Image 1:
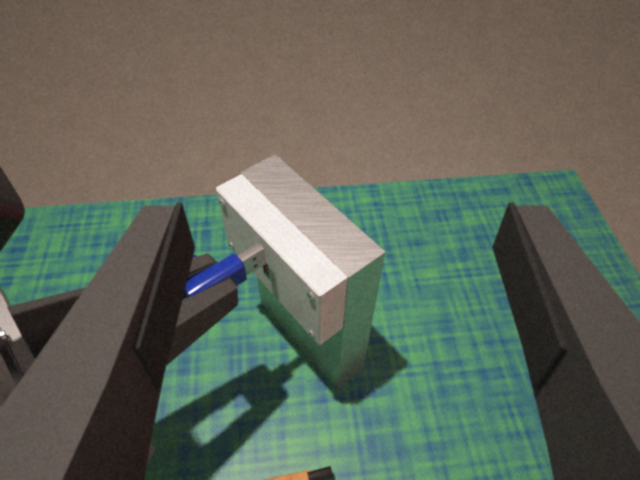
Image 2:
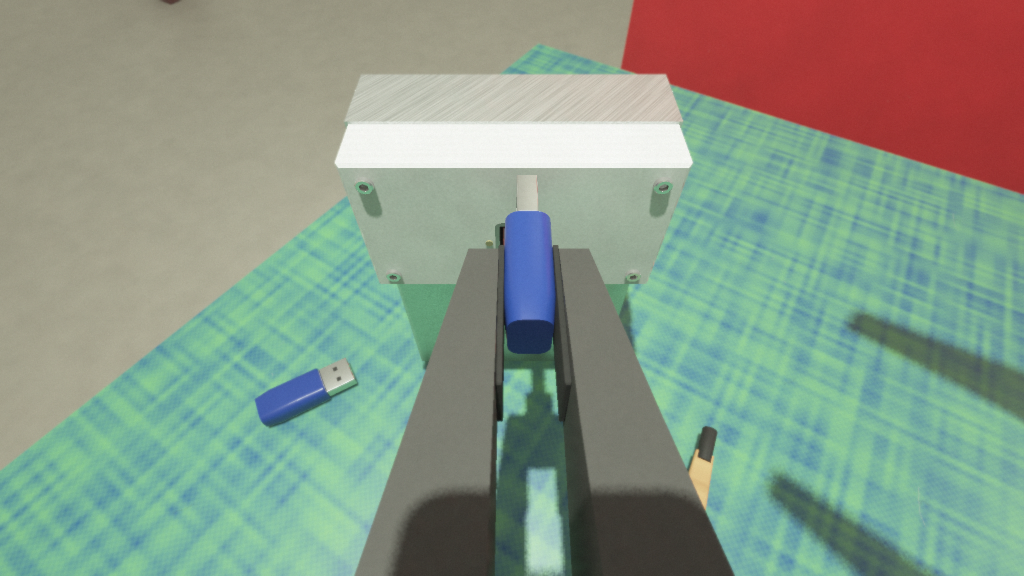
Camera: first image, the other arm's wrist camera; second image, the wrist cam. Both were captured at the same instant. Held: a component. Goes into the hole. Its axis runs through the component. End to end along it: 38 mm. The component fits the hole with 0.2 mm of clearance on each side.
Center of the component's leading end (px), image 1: (262, 253)
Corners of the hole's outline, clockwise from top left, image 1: (262, 258), (268, 264), (269, 279), (263, 273)
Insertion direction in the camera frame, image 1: [0.77, -0.50, 0.41]
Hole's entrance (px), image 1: (265, 269)
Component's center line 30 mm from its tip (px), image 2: (528, 301)
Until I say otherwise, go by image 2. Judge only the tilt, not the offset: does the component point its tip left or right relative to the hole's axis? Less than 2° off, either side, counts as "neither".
neither
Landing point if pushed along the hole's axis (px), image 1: (267, 249)
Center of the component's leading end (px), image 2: (526, 194)
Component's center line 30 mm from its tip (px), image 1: (205, 287)
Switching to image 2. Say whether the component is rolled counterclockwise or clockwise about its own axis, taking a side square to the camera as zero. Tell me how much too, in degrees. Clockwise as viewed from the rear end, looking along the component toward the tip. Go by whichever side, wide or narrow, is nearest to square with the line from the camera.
Clockwise, 2°
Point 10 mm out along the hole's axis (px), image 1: (249, 279)
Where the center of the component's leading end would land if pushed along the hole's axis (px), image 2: (526, 186)
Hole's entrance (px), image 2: (509, 242)
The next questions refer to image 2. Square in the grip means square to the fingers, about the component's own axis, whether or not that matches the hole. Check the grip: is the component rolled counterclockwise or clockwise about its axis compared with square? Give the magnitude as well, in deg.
0°
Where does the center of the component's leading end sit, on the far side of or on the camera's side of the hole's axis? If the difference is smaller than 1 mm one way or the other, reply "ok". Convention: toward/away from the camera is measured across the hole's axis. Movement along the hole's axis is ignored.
Camera's side
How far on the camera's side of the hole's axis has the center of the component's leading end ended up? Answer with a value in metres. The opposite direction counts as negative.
0.0196
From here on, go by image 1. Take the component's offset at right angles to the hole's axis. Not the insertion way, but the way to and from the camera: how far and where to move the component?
18.7 mm farther from the camera
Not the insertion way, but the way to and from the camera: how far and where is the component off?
18.7 mm too close to the camera
